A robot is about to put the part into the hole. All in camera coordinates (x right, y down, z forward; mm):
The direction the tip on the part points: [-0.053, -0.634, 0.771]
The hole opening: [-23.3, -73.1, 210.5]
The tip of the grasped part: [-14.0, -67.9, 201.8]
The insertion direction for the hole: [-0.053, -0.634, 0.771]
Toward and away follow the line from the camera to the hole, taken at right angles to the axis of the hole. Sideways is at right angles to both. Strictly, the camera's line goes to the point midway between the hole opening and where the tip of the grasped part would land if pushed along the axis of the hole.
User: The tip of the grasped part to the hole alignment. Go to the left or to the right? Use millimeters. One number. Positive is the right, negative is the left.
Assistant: -8.5
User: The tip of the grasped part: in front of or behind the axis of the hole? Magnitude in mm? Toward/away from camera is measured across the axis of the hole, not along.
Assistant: In front, 2.4 mm
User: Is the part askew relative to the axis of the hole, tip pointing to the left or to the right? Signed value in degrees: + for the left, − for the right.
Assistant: 0
